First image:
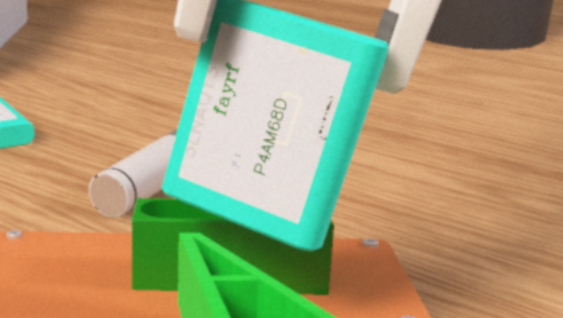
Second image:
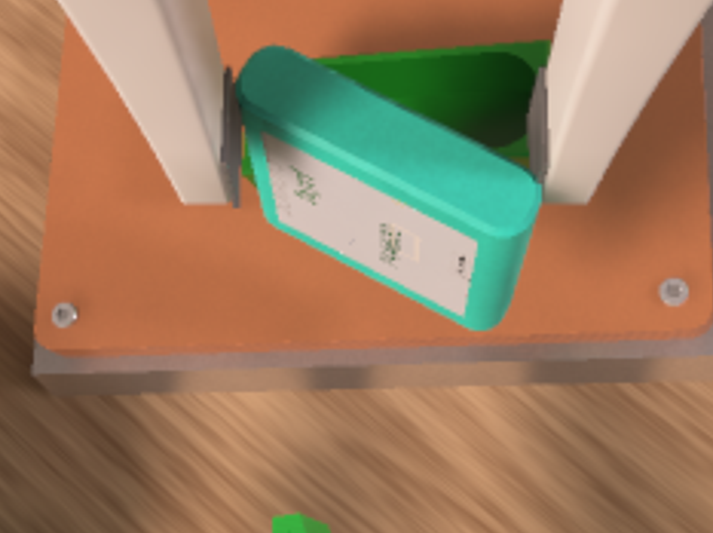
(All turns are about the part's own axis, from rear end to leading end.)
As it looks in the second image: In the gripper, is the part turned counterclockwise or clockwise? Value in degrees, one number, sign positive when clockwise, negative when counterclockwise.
28.5

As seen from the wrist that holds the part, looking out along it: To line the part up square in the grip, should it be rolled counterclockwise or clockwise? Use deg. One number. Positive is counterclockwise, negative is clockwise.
28.5

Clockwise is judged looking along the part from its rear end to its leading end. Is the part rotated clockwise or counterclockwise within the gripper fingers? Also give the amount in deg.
28.5° clockwise
